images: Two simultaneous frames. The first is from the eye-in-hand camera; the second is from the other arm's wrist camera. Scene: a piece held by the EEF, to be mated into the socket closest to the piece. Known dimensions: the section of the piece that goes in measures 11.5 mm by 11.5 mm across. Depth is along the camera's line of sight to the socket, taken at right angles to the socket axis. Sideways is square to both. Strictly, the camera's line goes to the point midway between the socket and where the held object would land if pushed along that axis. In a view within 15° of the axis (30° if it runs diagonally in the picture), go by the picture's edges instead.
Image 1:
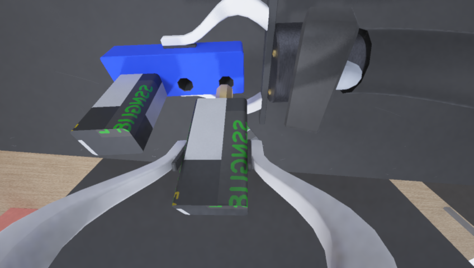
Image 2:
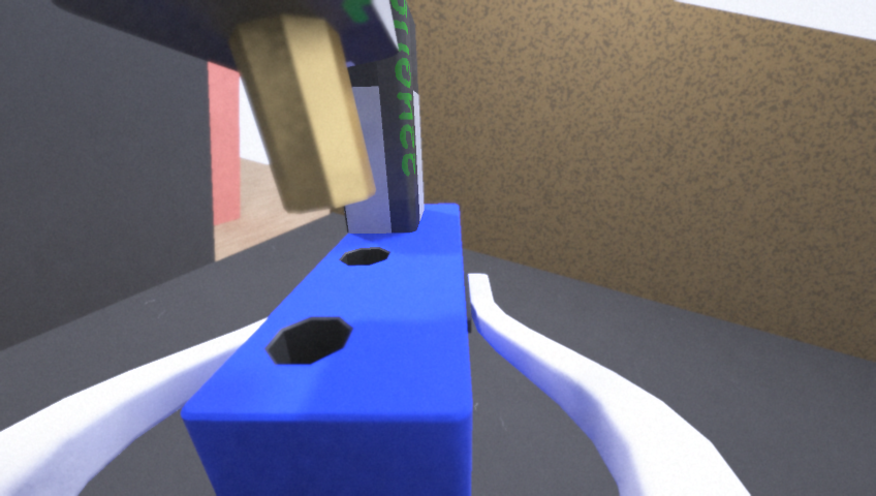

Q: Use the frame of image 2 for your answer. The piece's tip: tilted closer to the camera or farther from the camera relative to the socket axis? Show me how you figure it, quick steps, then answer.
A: If it were straight, the piece would be seen about 78° from end-on
It's seen about 85° from end-on
Its rear end leans 85 - 78 = 7° farther from the camera, so its tip points closer to the camera
Answer: closer
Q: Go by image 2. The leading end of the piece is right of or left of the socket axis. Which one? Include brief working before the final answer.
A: Tip at [333, 203], socket at [310, 337]
Gap along the axis ≈ 22.7 mm
Pushed straight in, it lands at [353, 337]
Its miss has a component of 42.4 px right
Scale that way ≈ 6.48 px/mm
Offset = 42.4 / 6.48 = 6.5 mm
Answer: right
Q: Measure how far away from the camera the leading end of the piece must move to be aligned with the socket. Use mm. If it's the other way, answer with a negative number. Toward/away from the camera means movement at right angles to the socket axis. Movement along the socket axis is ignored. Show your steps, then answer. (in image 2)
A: Image 2: tip at [333, 203], socket at [310, 337]
Image 1: tip at [225, 90], socket at [226, 83]
Let g be the gap along the axis, d the offset away from image 2's camera, and s the offset to the right in image 2
s ≈ 6.5 mm
In image 2 it looks 17.0 mm out along the axis: 0.84 g + 0.55 d - 0.04 s = 17.0
In image 1 it looks -0.8 mm across the axis (right is positive): -0.85 d - 0.52 s = -0.8
Solving: g = 22.5 mm, d = -3.0 mm
Answer: 3.0
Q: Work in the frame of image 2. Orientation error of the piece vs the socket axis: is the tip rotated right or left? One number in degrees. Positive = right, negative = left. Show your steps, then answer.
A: Tip at [333, 203]
20 mm back along its center line: [287, 41]
If it were straight, that would be at [307, 34]
The difference has a component of 20.3 px left
At about 9.15 px/mm, that's 20.3 / 9.15 = 2.2 mm
Its rear end leans asin(2.2 / 20) = 6° that way, so its tip points right
Answer: 6
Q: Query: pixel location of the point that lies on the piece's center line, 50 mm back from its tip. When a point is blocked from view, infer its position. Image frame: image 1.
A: [219, 148]
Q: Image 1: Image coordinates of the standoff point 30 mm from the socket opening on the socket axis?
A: [225, 104]
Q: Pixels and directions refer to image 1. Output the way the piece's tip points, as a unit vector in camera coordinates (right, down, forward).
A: [0.02, -0.83, 0.56]
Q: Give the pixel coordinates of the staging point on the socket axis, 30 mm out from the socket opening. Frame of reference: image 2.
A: [270, 149]
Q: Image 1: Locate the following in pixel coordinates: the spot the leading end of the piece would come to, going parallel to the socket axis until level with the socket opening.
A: [225, 75]
